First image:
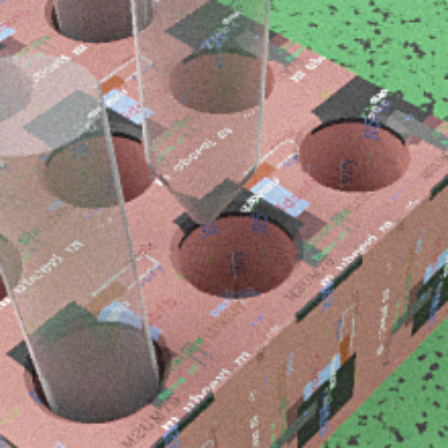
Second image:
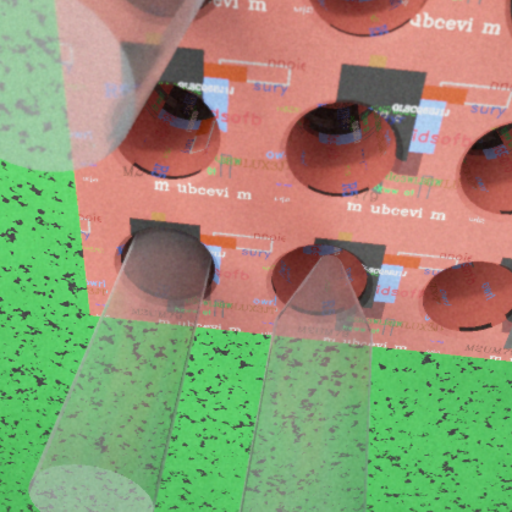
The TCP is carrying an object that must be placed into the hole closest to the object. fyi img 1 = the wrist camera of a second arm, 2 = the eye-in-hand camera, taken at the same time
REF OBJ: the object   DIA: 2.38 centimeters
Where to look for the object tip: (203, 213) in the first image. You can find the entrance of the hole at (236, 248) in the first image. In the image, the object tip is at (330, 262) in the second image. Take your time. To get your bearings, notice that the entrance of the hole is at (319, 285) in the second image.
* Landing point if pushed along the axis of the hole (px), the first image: (204, 222)
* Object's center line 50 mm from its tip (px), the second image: (308, 456)
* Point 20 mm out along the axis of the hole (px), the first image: (231, 178)
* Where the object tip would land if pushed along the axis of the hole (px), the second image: (330, 255)
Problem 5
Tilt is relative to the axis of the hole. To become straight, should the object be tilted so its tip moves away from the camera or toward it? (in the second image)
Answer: It should be tilted so its tip moves away from the camera.
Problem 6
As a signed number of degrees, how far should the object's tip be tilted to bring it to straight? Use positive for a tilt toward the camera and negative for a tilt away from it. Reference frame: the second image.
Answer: -10°
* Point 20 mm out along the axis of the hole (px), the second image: (319, 341)
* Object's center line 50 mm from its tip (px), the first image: (201, 42)
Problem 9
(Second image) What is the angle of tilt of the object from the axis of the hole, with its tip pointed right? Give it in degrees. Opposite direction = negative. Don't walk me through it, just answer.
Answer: +6
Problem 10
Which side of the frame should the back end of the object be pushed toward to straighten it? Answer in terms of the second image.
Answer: Right
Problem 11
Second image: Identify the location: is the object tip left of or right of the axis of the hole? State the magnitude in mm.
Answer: Right, 3 mm
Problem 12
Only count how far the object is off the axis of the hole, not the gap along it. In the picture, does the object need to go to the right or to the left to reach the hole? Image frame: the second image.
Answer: It needs to go to the left.
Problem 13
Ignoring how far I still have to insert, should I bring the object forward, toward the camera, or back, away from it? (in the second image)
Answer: I should bring it back.
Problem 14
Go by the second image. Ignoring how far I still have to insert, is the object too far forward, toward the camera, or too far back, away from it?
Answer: It's too far forward.
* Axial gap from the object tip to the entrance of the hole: 3 mm
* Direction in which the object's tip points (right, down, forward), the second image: [0.16, -0.64, 0.75]
